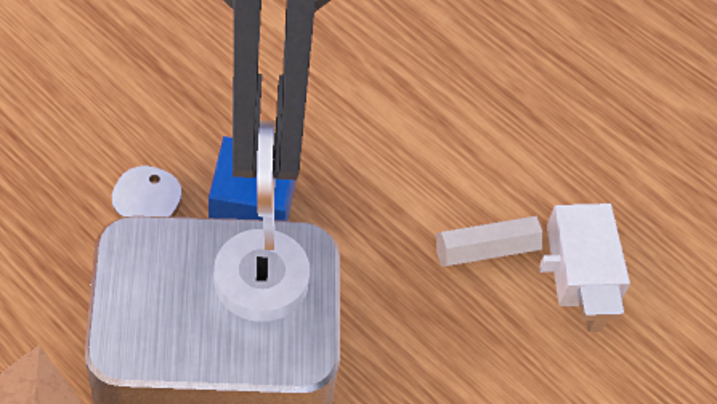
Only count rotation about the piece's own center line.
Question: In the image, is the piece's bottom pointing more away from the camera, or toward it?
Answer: away

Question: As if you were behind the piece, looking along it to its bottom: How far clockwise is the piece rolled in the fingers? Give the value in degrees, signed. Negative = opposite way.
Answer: 0
